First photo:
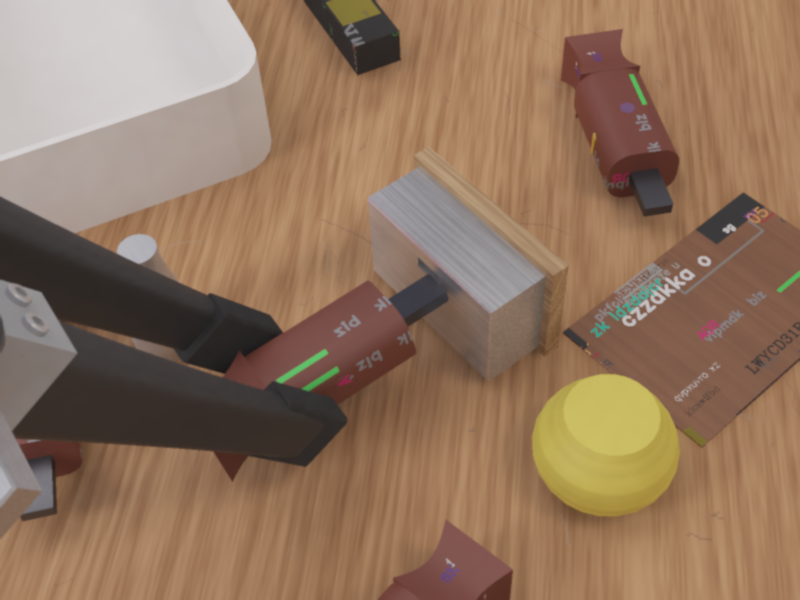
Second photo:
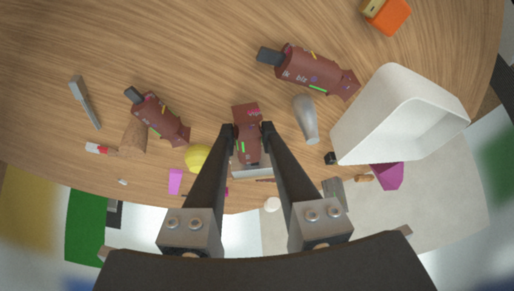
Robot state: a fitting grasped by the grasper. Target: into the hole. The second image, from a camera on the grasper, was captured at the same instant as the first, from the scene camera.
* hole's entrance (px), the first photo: (428, 271)
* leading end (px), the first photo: (438, 286)
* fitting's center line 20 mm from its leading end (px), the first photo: (380, 323)
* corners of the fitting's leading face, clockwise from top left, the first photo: (429, 274), (446, 291), (448, 299), (431, 282)
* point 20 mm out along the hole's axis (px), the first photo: (373, 306)
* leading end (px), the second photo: (249, 163)
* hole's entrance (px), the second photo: (254, 163)
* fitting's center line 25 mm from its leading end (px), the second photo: (248, 150)
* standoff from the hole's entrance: 1 mm
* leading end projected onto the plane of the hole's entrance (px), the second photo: (249, 163)
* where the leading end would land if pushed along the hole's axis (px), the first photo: (441, 285)

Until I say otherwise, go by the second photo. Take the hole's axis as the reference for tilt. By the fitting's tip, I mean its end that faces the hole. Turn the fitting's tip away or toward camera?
away

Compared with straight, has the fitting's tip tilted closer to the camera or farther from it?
Closer to the camera.

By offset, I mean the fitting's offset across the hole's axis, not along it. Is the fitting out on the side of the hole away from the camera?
Yes

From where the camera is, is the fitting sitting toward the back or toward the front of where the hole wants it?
back

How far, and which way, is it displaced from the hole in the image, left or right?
5 mm left

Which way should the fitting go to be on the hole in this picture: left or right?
right

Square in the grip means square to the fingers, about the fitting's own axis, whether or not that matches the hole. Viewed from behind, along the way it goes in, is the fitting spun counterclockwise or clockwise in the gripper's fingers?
counterclockwise

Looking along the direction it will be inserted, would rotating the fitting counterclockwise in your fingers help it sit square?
No

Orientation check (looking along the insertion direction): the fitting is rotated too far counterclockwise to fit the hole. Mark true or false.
True

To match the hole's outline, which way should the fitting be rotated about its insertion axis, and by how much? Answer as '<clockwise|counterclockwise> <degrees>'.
clockwise 9

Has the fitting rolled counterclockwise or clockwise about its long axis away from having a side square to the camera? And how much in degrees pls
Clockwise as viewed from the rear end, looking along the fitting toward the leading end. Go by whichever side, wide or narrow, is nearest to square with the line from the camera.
Can't tell exactly from this view: probably between 3° counterclockwise and 34° counterclockwise. A closer look or another angle would help.

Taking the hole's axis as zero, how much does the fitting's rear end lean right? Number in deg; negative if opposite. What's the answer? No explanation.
+6

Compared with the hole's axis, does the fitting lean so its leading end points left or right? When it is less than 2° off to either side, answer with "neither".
left
